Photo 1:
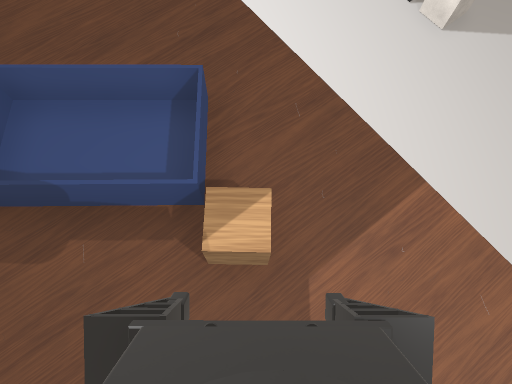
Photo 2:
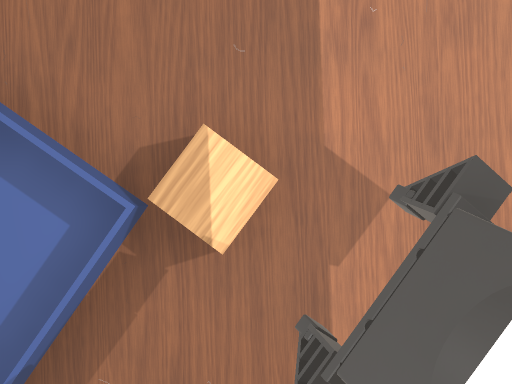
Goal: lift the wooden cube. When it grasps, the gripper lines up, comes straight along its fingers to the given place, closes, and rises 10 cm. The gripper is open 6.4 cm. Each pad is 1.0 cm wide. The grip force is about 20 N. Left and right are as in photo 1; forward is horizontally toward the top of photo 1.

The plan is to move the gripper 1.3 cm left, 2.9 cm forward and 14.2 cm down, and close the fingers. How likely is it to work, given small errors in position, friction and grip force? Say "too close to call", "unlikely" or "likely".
unlikely
